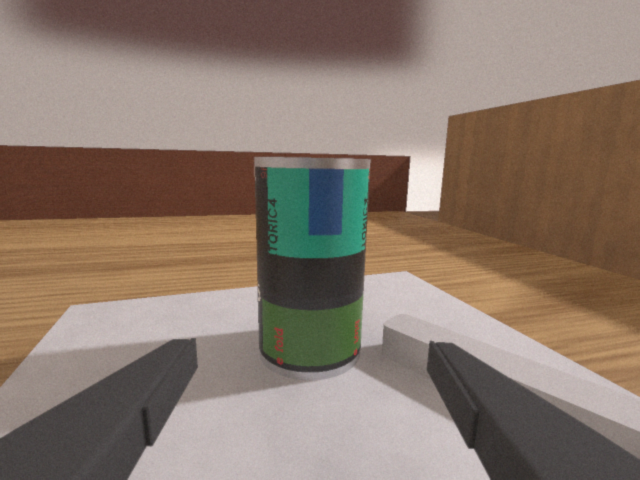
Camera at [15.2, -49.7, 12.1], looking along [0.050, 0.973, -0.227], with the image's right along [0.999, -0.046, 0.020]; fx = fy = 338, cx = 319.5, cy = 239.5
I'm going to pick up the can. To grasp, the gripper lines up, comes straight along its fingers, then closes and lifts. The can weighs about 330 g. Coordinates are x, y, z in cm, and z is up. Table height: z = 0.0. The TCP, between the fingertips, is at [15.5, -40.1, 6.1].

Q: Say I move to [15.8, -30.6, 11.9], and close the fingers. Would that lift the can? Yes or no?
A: Yes
